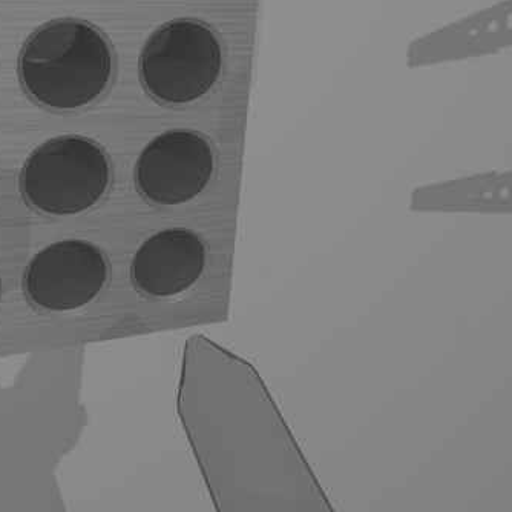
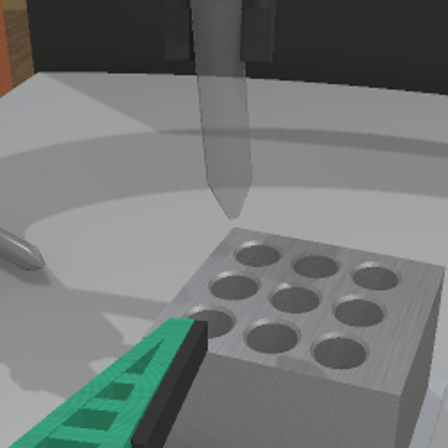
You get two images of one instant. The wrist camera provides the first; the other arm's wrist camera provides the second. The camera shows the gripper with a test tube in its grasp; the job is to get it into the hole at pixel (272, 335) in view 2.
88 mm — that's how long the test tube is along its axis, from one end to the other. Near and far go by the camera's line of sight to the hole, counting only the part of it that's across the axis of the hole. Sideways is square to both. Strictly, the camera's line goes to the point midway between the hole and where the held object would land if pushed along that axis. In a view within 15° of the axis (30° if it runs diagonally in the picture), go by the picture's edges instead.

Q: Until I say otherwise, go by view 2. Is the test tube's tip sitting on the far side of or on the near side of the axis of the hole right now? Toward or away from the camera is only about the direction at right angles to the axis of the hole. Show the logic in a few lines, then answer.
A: View 2: leading end at (233, 216), hole at (272, 335)
View 1: leading end at (194, 342), hole at (177, 171)
Let g be the gap along the axis, d the offset away from view 2's camera, and s the offset to the right in view 2
s ≈ -12.7 mm
In view 2 it looks 41.6 mm out along the axis: 0.79 g + 0.61 d + 0.02 s = 41.6
In view 1 it looks -18.0 mm across the axis (right is positive): -0.96 d + 0.26 s = -18.0
Solving: g = 41.2 mm, d = 15.3 mm
Final answer: far side
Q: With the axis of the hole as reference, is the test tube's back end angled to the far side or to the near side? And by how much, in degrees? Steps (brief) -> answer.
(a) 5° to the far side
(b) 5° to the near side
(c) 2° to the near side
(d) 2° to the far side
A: If it were straight, the test tube would be seen about 62° from end-on
It's seen about 64° from end-on
Its back end leans 64 - 62 = 2° to the far side, so its leading end points to the near side
Final answer: d
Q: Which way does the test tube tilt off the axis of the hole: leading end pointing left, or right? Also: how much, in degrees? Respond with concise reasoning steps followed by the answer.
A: Leading end at (233, 216)
50 mm back along its center line: (221, 79)
If it were straight, that would be at (229, 80)
The difference has a component of 7.7 px left
At about 3.11 px/mm, that's 7.7 / 3.11 = 2.5 mm
Its back end leans asin(2.5 / 50) = 3° that way, so its leading end points right
Final answer: right, 3°
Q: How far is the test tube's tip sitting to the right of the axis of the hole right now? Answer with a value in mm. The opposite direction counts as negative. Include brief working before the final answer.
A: Leading end at (233, 216), hole at (272, 335)
Gap along the axis ≈ 41.1 mm
Pushed straight in, it lands at (237, 312)
Its miss has a component of 34.0 px left
Scale that way ≈ 2.68 px/mm
Offset = 34.0 / 2.68 = 12.7 mm
Final answer: -12.7
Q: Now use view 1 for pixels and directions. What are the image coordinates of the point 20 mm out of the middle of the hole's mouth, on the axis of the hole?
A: (207, 207)
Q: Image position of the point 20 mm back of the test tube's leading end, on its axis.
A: (230, 419)
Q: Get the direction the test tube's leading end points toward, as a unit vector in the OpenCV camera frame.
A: [-0.32, -0.42, 0.85]
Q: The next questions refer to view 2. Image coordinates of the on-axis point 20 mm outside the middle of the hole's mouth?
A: (271, 289)
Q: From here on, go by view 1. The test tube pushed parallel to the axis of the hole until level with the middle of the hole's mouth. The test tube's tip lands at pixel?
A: (138, 240)
